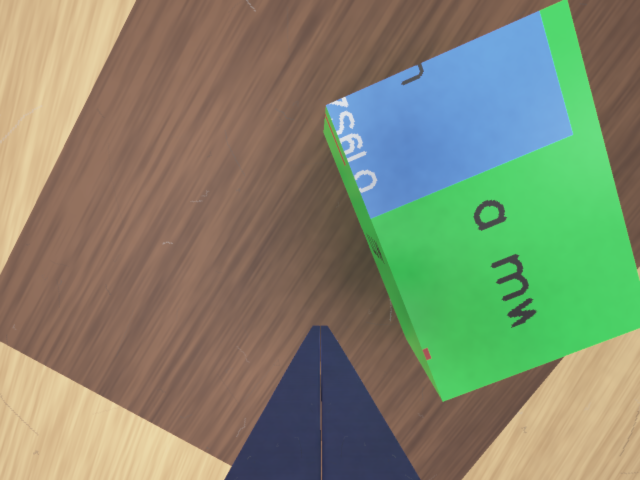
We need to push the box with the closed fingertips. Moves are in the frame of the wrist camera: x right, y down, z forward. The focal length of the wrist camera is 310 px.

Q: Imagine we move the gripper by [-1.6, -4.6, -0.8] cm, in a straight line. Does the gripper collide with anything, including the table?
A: No

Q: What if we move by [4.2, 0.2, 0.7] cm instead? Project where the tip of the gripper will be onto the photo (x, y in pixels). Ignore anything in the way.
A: [436, 337]

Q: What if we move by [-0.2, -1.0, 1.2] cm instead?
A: [315, 302]

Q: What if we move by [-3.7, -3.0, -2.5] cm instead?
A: [177, 252]

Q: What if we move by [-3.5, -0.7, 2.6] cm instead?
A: [237, 302]
